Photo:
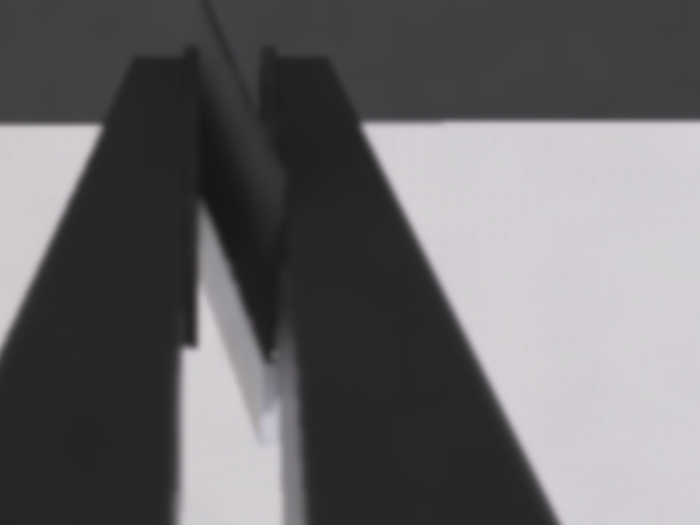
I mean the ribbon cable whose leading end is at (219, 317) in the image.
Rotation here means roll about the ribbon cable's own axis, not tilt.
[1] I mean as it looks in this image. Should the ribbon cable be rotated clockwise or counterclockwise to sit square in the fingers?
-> Clockwise
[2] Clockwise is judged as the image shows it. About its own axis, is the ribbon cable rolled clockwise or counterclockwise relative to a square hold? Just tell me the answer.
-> Counterclockwise
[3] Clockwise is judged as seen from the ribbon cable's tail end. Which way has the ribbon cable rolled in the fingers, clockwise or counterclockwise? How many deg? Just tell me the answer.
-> 16 degrees counterclockwise
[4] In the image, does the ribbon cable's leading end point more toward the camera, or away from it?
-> Away
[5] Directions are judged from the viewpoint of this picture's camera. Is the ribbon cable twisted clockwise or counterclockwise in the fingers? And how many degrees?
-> 16 degrees counterclockwise
